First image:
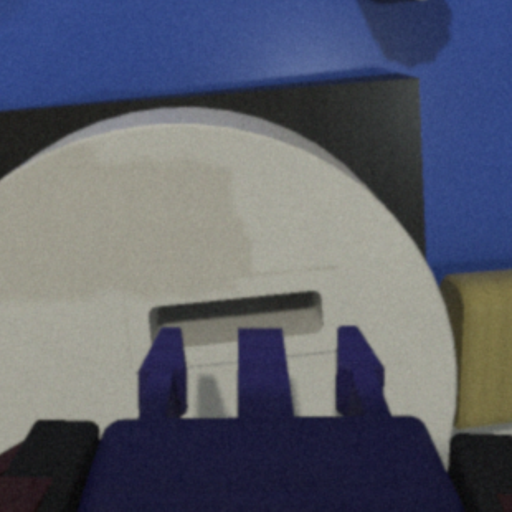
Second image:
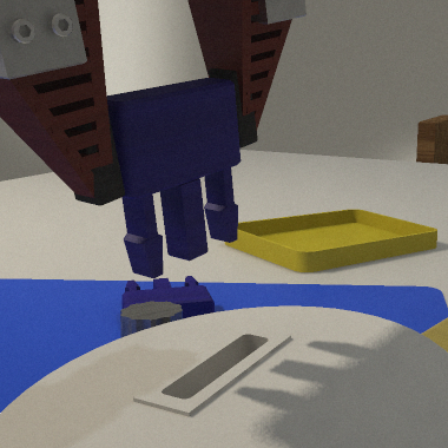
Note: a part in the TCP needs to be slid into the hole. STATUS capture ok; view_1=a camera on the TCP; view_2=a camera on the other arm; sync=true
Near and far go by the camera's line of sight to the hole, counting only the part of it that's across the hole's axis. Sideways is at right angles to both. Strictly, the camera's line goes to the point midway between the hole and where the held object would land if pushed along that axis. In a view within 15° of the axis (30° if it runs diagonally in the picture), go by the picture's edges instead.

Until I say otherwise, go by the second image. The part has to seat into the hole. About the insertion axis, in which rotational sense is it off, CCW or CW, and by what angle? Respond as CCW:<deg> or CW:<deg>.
CW:5

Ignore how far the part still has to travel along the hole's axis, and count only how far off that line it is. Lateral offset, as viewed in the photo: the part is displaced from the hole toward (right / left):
Left

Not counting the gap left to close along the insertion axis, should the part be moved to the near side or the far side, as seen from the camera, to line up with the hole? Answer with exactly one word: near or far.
near

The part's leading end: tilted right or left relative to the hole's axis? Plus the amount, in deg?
0°

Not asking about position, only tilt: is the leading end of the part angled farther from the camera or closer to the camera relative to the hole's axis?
Farther

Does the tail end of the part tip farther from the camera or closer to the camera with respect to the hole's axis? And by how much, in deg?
Closer, 2°
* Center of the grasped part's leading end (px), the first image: (259, 350)
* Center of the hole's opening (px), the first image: (236, 320)
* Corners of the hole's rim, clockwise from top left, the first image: (147, 307), (321, 289), (323, 332), (151, 350)
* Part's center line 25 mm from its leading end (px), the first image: (267, 471)
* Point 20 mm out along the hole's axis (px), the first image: (240, 375)
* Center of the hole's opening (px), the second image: (218, 363)
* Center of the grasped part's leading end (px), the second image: (188, 254)
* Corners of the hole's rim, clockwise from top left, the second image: (158, 392), (245, 333), (271, 338), (187, 400)
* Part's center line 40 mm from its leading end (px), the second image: (171, 111)
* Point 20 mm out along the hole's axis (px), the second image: (212, 298)
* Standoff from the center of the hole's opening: 29.9 mm
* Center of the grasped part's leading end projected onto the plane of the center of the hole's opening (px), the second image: (198, 351)
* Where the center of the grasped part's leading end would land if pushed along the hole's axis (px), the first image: (250, 272)

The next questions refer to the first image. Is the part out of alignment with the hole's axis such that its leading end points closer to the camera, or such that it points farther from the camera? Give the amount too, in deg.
Closer, 1°

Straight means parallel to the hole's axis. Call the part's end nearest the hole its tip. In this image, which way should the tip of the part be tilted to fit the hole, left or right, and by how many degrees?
Left, 2 degrees
